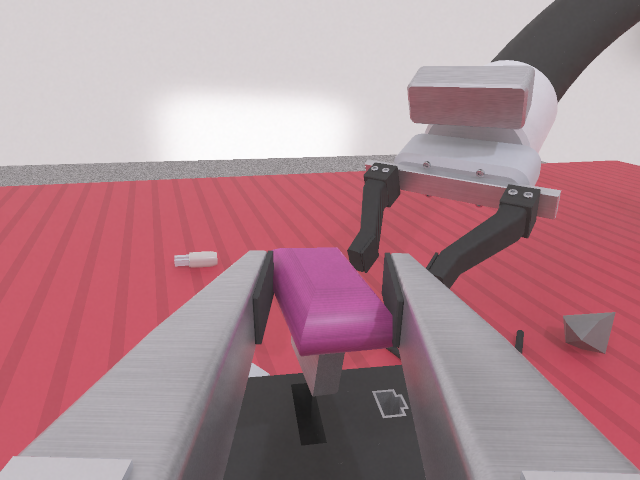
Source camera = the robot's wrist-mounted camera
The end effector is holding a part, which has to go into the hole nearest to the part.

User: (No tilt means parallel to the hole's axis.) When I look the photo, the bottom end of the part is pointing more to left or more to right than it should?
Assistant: left

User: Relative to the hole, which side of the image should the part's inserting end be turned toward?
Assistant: Right

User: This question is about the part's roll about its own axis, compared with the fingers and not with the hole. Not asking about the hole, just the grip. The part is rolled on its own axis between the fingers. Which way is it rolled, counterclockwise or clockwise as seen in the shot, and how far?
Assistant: Counterclockwise, 19°

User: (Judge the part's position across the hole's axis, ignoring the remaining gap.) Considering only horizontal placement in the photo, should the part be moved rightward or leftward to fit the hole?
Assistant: It should be moved leftward.

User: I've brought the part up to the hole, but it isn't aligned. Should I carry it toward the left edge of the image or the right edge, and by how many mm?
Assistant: The left edge, 1 mm

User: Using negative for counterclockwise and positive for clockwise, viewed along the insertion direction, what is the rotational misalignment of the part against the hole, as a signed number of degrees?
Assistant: -7°

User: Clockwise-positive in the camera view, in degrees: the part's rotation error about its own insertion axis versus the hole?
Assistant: -7°
